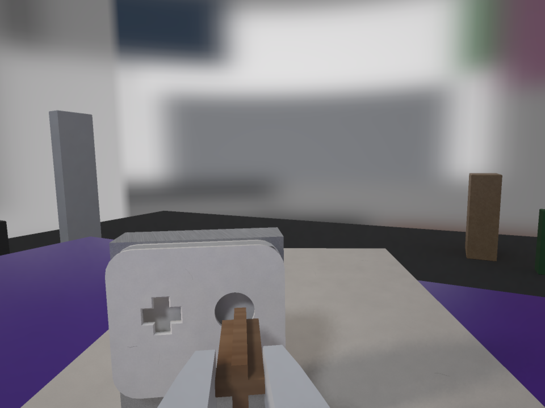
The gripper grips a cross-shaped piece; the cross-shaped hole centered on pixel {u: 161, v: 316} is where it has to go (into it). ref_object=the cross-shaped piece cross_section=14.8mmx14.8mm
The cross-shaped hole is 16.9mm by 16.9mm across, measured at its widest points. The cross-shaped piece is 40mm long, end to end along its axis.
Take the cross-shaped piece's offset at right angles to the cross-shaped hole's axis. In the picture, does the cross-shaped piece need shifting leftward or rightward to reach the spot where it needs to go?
It needs shifting leftward.
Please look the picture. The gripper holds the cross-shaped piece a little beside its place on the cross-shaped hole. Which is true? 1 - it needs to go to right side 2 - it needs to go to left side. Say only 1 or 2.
2
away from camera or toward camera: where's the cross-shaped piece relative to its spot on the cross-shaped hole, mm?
toward camera, 10.9 mm
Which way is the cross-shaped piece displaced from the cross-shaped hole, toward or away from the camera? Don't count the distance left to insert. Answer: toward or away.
toward
